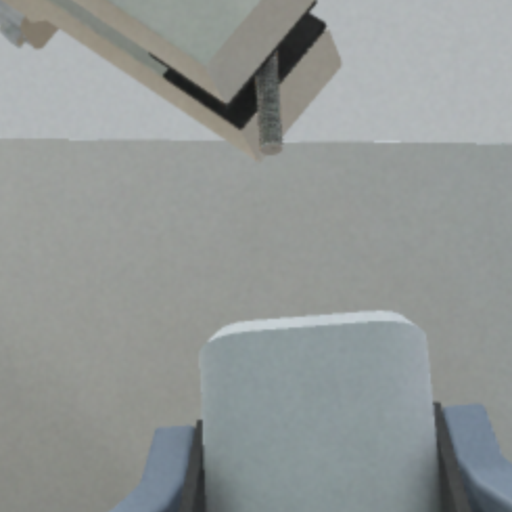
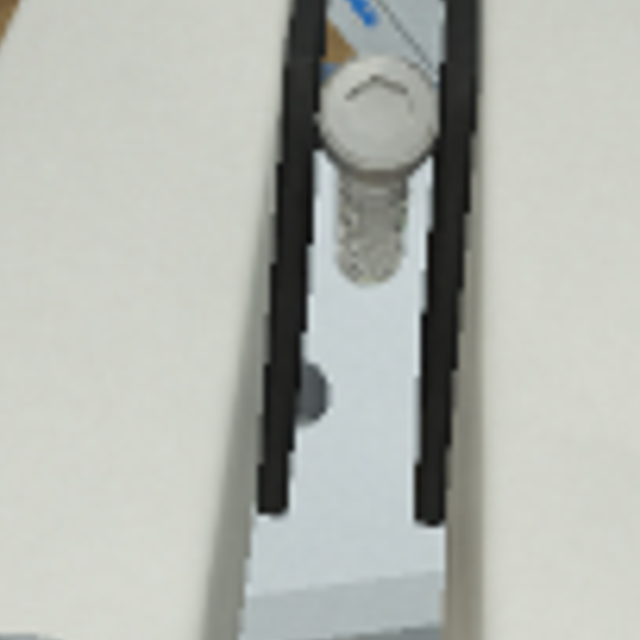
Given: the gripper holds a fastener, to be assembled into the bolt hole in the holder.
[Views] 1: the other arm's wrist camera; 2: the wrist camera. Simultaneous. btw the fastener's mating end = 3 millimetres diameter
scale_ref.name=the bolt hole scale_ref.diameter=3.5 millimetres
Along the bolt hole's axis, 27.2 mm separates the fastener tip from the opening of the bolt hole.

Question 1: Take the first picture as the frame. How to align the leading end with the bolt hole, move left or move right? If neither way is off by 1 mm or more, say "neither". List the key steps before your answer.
Leading end at (271, 149), bolt hole at (302, 360)
Gap along the axis ≈ 27.2 mm
Pushed straight in, it lands at (284, 352)
Its miss has a component of 17.4 px left
Scale that way ≈ 8.37 px/mm
Offset = 17.4 / 8.37 = 2.1 mm
So: right
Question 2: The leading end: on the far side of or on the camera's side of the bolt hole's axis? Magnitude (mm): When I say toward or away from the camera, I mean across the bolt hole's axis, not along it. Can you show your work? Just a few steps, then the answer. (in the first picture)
The first picture: leading end at (271, 149), bolt hole at (302, 360)
The second picture: leading end at (368, 253), bolt hole at (294, 394)
Let g be the gap along the axis, d the offset away from the first picture's camera, and s the offset to the right in the first picture
s ≈ -2.1 mm
In the first picture it looks 26.4 mm out along the axis: 0.93 g - 0.36 d = 26.4
In the second picture it looks 3.1 mm across the axis (right is positive): -0.99 d - 0.15 s = 3.1
Solving: g = 27.3 mm, d = -2.8 mm
So: 2.8 mm to the camera's side
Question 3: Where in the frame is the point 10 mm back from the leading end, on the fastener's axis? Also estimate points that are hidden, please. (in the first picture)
(267, 79)
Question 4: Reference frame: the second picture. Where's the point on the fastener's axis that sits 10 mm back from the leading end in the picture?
(374, 174)
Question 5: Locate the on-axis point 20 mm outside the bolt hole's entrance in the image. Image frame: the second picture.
(295, 268)
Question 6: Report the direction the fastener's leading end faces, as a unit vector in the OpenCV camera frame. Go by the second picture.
[-0.06, 0.51, 0.86]
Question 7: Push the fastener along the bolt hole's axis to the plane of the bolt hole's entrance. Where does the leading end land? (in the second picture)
(356, 426)
